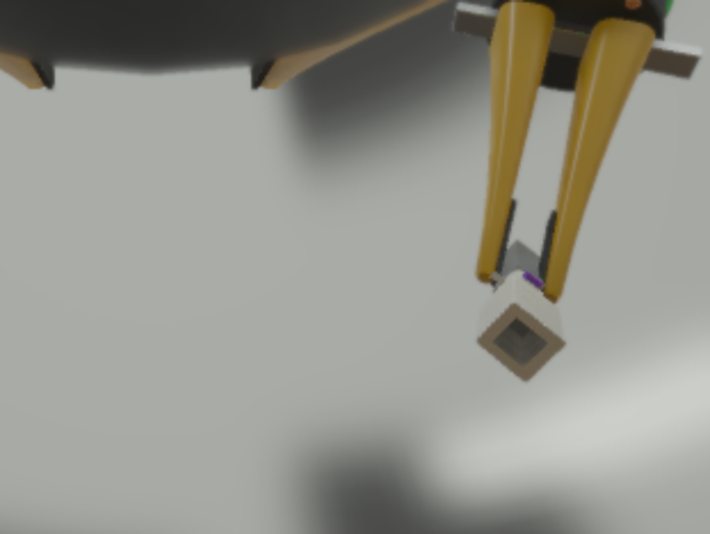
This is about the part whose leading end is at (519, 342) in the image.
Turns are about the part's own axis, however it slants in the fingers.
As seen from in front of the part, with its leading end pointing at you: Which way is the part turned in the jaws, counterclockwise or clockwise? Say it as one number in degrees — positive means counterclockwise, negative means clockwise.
-23

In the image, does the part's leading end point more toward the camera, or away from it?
toward

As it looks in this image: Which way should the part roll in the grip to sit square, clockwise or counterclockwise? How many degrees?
23° counterclockwise

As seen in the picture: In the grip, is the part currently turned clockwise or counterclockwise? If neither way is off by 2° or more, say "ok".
clockwise
